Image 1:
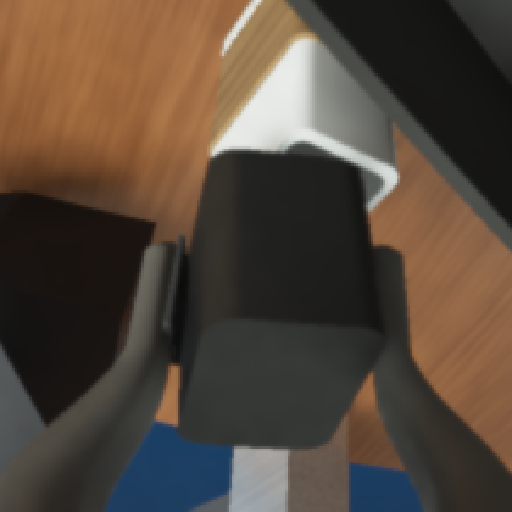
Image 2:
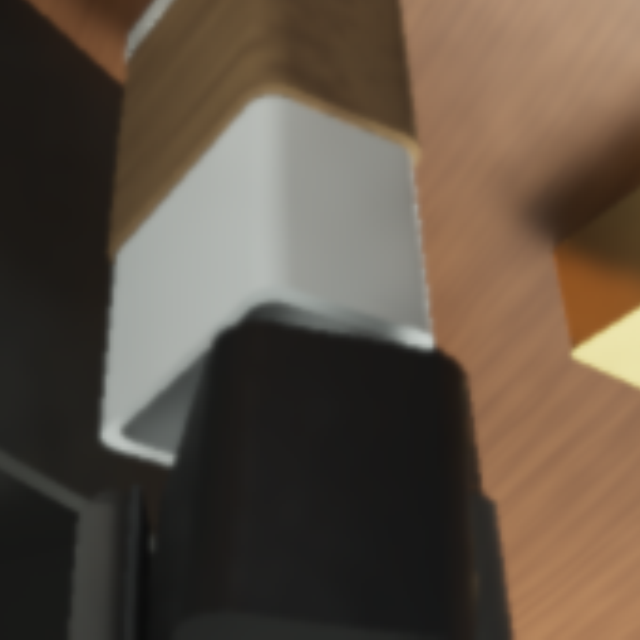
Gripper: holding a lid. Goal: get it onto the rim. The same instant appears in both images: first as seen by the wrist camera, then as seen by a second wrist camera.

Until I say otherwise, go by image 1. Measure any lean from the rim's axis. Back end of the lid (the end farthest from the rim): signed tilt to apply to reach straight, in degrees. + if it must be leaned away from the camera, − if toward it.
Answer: -4°
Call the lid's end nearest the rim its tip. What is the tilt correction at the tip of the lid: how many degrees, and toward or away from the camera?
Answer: 4° away from the camera
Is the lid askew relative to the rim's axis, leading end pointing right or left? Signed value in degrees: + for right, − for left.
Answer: -5
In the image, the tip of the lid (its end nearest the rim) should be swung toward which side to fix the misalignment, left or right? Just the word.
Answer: right
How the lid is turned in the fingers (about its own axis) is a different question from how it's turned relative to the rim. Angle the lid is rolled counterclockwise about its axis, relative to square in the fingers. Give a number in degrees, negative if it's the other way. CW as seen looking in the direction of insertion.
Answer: -13
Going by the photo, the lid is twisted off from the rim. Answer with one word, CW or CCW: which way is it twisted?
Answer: CCW
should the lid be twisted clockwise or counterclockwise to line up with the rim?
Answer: clockwise
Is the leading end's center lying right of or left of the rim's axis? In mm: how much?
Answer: left, 3.7 mm
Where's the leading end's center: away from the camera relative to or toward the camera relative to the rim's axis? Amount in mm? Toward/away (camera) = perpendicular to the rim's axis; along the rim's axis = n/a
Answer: toward, 1.1 mm
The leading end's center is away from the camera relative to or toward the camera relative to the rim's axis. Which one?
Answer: toward
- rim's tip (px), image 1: (294, 215)
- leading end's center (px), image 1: (267, 232)
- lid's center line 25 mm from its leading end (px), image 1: (273, 388)
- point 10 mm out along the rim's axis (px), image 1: (292, 267)
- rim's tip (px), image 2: (259, 396)
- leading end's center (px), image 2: (302, 447)
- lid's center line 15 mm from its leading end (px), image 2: (293, 597)
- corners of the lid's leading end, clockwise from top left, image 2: (221, 308), (478, 351), (366, 554), (154, 519)
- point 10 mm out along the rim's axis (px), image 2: (260, 495)
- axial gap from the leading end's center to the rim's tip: 4.6 mm
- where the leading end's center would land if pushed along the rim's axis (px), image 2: (300, 403)
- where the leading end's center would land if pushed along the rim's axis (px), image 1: (268, 208)
